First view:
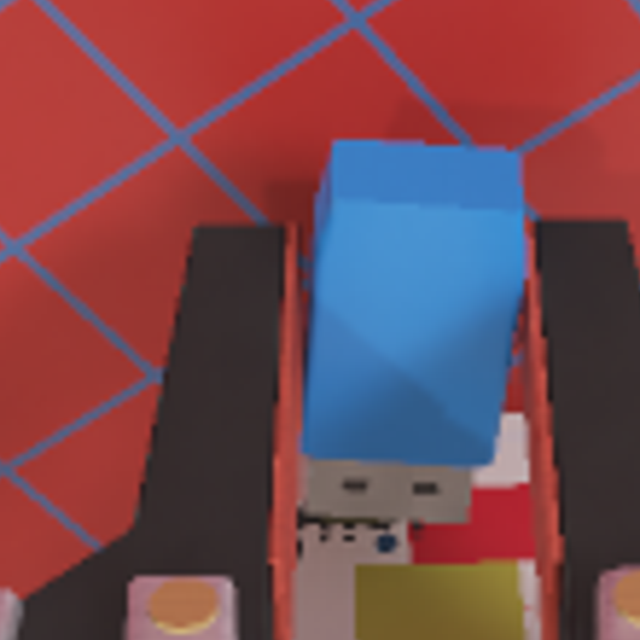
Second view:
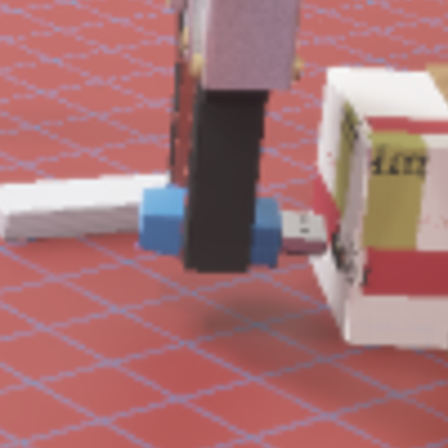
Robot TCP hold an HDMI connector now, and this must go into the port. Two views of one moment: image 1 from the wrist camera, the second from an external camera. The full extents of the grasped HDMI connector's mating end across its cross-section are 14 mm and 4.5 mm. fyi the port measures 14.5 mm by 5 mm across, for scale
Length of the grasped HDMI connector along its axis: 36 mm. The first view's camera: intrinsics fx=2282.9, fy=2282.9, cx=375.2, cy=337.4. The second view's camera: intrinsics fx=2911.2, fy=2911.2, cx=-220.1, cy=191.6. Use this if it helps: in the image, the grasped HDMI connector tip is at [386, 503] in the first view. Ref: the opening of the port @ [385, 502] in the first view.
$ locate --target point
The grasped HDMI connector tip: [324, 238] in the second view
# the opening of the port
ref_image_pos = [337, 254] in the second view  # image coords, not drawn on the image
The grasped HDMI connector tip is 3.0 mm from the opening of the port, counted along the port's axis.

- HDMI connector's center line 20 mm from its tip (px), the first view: [407, 332]
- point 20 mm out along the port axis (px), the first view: [380, 330]
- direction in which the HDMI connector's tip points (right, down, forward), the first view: [-0.08, 0.75, 0.66]
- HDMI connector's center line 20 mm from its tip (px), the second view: [222, 226]
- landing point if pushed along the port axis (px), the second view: [339, 239]
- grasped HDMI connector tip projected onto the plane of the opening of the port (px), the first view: [386, 527]
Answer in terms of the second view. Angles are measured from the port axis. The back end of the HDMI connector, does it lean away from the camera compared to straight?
Yes
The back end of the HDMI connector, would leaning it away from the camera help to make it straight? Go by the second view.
No
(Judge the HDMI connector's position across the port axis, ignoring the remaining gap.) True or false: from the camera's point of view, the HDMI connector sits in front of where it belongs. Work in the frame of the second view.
True
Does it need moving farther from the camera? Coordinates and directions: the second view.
Yes.
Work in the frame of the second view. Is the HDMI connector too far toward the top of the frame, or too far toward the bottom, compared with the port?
Too far toward the top
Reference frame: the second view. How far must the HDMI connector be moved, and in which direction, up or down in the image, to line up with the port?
3.0 mm down
